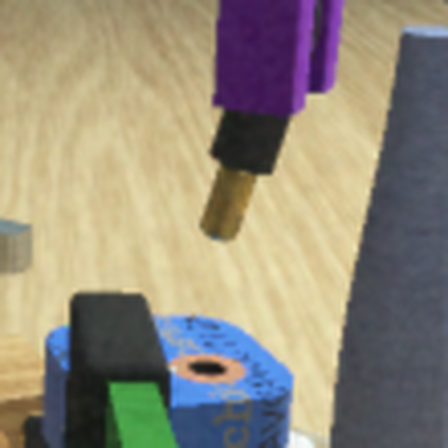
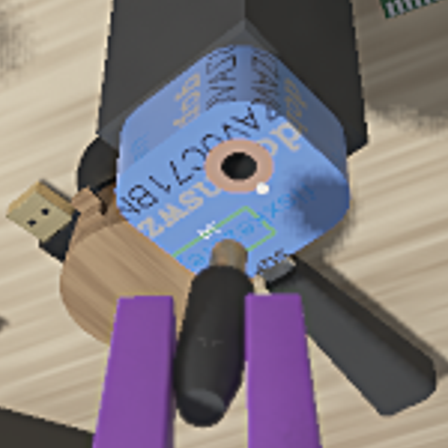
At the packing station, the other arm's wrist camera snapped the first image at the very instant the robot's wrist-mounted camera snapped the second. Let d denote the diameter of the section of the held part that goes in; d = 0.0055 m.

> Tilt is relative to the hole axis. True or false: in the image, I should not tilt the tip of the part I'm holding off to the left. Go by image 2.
False
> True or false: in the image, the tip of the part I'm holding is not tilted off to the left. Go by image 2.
True
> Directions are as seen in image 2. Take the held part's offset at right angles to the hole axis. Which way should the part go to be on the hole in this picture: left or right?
right
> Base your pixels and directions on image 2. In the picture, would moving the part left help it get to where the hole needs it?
No
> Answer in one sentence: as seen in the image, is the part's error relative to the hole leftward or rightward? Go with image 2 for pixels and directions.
Its error is leftward.
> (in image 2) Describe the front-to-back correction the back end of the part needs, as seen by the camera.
Leaning away from the camera
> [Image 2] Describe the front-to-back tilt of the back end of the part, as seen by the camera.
Leaning toward the camera
